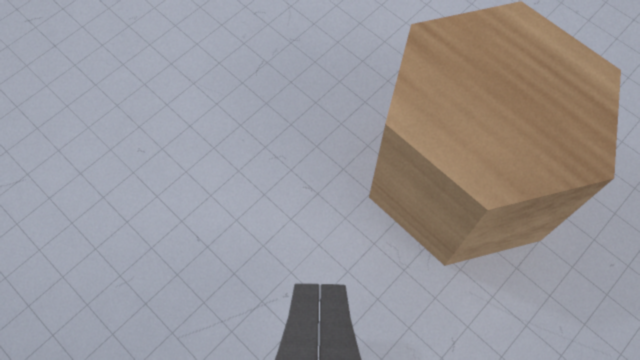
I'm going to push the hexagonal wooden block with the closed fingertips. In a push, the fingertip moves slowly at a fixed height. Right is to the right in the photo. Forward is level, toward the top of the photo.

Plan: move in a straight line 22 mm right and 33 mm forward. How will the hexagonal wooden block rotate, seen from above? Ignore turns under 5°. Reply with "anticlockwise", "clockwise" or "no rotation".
clockwise
